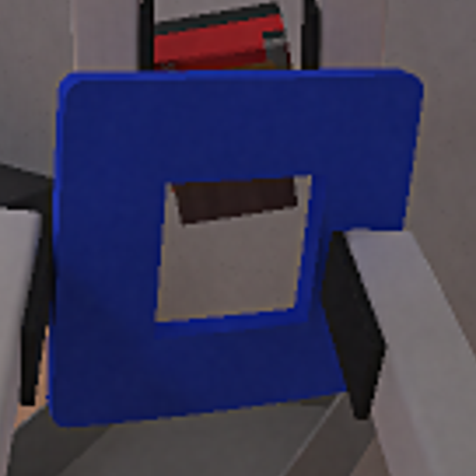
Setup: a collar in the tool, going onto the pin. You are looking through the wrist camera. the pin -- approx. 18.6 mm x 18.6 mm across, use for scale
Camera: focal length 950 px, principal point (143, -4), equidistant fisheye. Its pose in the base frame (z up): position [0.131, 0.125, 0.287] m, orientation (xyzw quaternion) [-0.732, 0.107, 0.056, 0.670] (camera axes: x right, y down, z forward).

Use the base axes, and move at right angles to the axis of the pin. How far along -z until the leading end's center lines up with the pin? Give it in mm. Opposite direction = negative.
-4.6
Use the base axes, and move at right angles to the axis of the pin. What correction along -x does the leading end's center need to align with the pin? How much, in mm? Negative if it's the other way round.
-1.3
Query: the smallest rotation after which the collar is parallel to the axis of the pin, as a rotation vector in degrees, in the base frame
[-1, 3, -20]
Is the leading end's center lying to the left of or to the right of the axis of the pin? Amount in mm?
Left, 0.7 mm
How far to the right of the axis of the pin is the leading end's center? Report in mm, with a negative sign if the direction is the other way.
-0.7
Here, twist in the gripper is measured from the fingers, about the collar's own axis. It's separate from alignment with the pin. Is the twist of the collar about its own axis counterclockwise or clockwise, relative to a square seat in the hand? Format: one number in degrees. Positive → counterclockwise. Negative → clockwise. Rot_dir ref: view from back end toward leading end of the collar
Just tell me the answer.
0
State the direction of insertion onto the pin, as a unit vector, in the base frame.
[0.18, 0.98, 0.13]
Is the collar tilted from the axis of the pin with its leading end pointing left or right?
Left
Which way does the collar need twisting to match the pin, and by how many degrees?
Counterclockwise, 15°
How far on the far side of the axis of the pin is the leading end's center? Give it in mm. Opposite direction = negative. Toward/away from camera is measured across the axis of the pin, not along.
4.8
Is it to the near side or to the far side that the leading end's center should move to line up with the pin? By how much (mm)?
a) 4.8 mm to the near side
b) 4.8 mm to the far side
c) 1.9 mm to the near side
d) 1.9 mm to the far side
a
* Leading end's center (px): (229, 244)
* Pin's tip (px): (230, 163)
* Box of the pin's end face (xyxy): [159, 97, 298, 225]
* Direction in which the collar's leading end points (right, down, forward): [-0.28, -0.18, 0.94]
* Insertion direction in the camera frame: [0.06, -0.24, 0.97]
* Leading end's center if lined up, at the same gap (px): (232, 213)
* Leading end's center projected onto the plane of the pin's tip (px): (227, 191)
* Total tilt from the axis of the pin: 20°
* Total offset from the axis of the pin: 4.9 mm
